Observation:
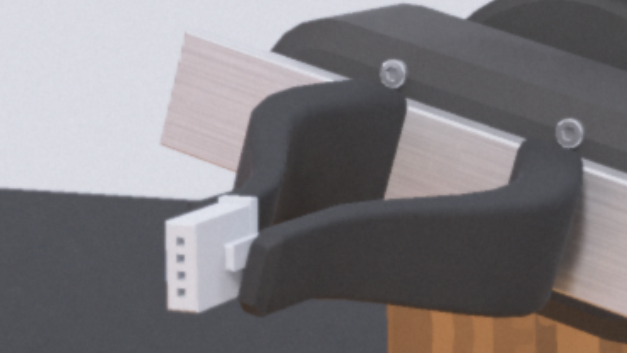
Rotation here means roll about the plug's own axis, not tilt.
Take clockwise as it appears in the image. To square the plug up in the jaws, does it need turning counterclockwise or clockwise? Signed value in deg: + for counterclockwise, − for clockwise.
-15

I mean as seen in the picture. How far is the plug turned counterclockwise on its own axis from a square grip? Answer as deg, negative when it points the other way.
15

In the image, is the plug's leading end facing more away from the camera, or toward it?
Toward

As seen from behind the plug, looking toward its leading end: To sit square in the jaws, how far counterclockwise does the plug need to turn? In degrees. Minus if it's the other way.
15

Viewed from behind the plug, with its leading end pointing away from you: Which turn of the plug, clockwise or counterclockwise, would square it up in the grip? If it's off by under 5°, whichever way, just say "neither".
Counterclockwise
